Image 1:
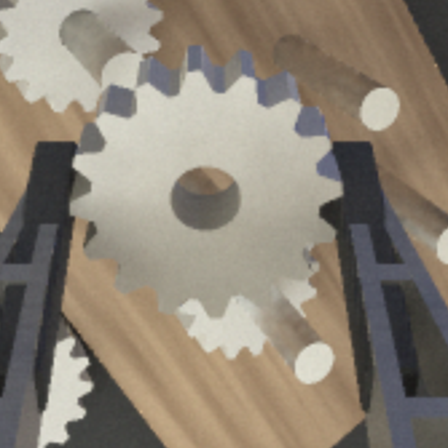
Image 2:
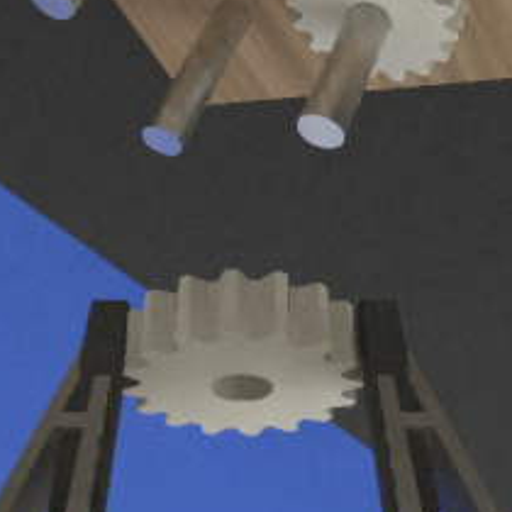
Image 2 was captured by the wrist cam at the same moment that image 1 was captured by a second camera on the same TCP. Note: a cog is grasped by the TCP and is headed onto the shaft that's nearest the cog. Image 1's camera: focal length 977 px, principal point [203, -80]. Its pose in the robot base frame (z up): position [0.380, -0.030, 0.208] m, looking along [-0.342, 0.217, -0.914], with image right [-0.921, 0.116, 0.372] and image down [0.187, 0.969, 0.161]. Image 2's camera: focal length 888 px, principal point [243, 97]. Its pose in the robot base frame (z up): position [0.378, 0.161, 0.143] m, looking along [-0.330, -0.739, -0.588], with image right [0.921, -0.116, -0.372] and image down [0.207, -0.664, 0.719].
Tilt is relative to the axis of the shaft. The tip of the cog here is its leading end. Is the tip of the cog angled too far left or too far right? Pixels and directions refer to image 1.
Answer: Too far right
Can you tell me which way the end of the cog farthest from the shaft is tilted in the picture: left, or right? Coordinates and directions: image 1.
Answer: Left
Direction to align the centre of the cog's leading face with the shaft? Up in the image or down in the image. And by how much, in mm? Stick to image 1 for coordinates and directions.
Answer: Down, 0.2 mm
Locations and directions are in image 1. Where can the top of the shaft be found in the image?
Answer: [125, 76]
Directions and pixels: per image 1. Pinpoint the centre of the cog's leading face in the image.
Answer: [205, 165]
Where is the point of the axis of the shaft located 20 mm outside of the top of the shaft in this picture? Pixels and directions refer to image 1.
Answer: [162, 114]
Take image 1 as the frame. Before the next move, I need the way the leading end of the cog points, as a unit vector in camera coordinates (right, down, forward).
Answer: [0.00, -0.22, 0.98]
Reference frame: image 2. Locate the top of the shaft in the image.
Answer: [320, 131]
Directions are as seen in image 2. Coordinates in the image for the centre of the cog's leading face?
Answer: [242, 329]
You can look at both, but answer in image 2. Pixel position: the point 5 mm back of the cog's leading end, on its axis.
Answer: [242, 359]
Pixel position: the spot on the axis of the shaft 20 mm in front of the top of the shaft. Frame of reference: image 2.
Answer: [283, 218]
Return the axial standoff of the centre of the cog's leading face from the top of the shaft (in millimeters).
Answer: 41.3 mm
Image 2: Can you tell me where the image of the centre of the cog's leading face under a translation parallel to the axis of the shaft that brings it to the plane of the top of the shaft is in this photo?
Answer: [325, 134]
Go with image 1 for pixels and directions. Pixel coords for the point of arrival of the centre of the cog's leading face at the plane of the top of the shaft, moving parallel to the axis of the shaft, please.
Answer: [120, 76]
